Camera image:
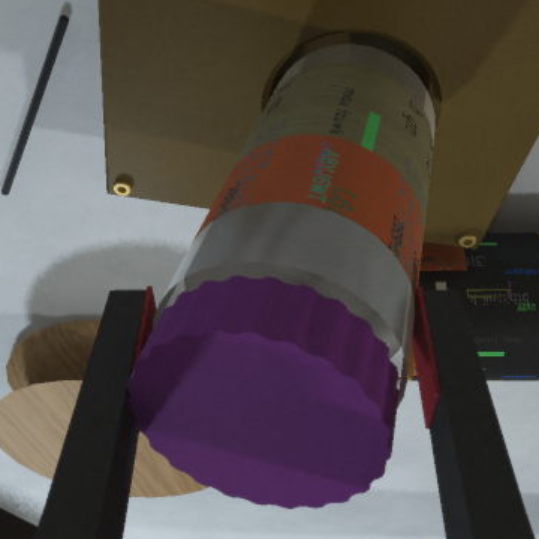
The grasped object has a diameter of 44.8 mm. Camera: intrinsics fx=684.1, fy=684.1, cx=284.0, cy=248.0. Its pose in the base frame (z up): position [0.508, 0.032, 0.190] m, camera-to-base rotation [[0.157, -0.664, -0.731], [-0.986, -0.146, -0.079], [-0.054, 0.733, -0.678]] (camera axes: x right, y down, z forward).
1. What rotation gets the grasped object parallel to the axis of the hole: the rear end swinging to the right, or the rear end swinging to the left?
right

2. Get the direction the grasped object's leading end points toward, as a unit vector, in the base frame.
[-0.13, -0.19, -0.97]

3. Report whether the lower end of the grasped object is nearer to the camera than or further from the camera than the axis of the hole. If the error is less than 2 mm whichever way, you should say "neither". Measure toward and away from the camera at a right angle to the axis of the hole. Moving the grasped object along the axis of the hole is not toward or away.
neither

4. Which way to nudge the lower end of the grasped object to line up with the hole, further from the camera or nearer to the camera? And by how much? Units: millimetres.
0.1 mm further

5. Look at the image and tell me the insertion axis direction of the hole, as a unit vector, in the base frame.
[0.00, 0.00, -1.00]

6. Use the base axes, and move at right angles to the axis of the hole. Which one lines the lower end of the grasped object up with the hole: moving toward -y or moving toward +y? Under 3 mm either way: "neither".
neither

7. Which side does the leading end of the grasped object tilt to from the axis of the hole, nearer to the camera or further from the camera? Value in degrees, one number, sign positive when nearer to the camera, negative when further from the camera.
-10

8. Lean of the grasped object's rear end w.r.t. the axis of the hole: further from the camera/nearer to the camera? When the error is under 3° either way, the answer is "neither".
nearer

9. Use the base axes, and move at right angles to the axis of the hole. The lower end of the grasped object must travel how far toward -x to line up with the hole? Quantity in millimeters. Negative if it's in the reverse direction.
0.2
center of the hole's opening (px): [350, 110]
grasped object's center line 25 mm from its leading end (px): [337, 167]
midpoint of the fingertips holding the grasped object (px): [284, 305]
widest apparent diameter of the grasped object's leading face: 148 px
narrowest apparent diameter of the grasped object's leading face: 133 px
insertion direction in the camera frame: [0.05, -0.73, 0.68]
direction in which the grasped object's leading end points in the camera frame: [0.22, -0.60, 0.77]
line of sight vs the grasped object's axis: 28°
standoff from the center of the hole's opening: 4.8 mm
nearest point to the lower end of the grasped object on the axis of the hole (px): [350, 121]
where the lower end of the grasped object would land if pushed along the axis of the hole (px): [351, 110]
